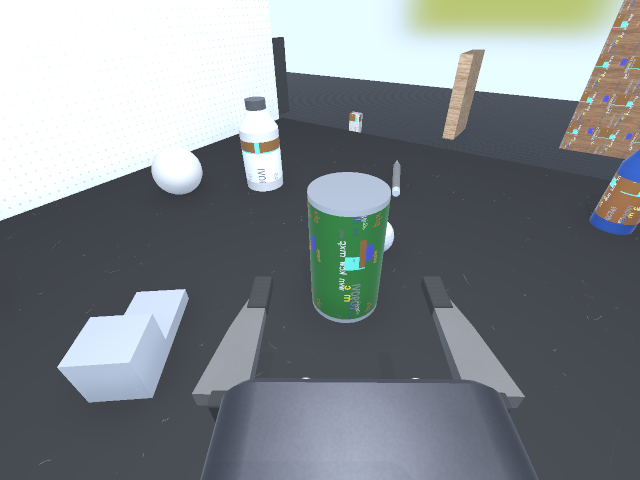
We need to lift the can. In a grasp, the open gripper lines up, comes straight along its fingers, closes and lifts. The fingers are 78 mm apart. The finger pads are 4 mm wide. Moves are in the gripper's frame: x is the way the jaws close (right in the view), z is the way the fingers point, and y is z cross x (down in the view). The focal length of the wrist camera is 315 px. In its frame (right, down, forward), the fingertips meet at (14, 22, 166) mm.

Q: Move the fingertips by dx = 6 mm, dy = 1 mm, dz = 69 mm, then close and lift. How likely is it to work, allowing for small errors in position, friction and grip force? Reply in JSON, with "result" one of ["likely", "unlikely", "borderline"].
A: {"result": "unlikely"}

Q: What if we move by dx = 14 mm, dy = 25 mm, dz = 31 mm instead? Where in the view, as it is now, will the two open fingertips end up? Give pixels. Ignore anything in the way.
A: (305, 275) and (425, 275)

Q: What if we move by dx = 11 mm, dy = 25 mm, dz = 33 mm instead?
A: (300, 273) and (418, 273)
